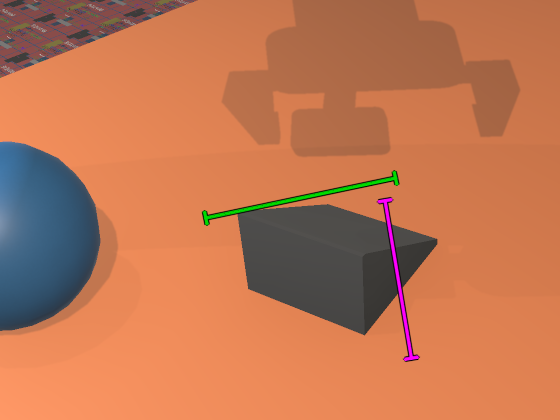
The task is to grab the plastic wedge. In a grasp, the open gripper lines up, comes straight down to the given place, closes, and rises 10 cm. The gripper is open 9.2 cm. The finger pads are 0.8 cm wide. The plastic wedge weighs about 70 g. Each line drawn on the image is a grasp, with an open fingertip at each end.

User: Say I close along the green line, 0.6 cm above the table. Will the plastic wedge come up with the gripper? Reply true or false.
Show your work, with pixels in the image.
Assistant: Open fingertips: [205, 217] and [395, 178]
Way in: clear.
Between the pads: nothing. They close 0.5 cm to the side of it.
Answer: false
